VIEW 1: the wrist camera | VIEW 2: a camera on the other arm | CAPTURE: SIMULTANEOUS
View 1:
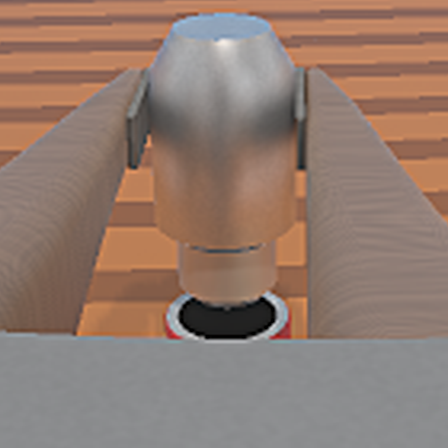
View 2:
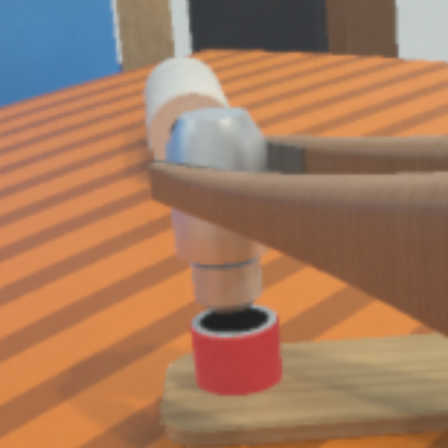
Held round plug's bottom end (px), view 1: [228, 290]
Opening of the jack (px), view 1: [227, 314]
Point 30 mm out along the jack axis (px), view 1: [222, 151]
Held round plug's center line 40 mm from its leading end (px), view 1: [221, 64]
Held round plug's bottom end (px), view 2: [229, 303]
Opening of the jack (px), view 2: [234, 320]
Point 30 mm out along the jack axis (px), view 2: [223, 199]
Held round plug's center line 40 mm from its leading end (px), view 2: [215, 139]
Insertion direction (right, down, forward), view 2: [0.07, 0.86, 0.50]
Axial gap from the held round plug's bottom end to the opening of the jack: 4 mm
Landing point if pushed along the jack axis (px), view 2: [230, 318]
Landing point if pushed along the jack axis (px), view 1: [228, 310]
